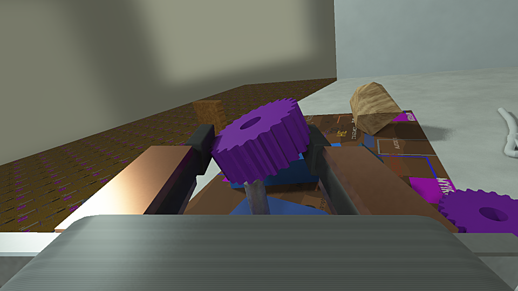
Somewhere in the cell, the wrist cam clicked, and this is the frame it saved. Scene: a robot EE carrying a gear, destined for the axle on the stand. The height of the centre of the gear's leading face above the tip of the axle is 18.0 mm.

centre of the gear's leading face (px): [267, 152]
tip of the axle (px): [253, 179]
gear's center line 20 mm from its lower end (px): [250, 122]
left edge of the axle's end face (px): [243, 182]
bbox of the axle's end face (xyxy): [243, 174, 263, 185]
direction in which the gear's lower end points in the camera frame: [0.46, 0.81, 0.36]
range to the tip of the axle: 13.4 cm
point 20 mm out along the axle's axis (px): [246, 151]
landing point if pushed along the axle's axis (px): [272, 179]
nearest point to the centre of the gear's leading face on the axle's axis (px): [247, 154]
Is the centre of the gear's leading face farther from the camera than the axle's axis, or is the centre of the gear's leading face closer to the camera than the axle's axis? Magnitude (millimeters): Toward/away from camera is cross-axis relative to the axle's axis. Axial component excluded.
closer, 4 mm
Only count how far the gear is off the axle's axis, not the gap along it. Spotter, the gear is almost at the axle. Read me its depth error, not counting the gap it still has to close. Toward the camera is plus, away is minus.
+4 mm
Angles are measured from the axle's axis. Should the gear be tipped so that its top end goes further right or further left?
right
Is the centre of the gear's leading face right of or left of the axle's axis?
right
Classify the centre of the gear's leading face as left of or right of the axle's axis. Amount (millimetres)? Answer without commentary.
right, 11 mm
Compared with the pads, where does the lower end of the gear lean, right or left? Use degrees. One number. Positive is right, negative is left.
28
